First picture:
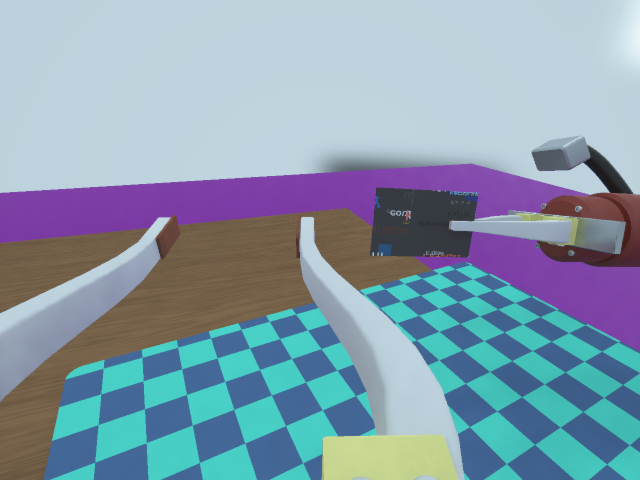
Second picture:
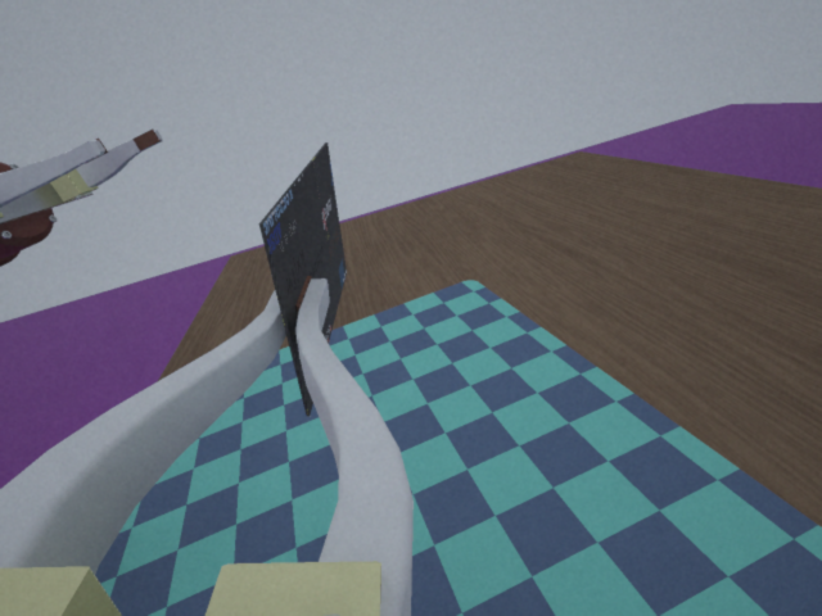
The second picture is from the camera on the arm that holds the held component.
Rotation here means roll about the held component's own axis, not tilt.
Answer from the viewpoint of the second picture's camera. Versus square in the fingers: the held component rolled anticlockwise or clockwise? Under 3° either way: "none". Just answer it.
Anticlockwise
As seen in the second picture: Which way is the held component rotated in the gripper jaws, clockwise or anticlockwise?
Anticlockwise
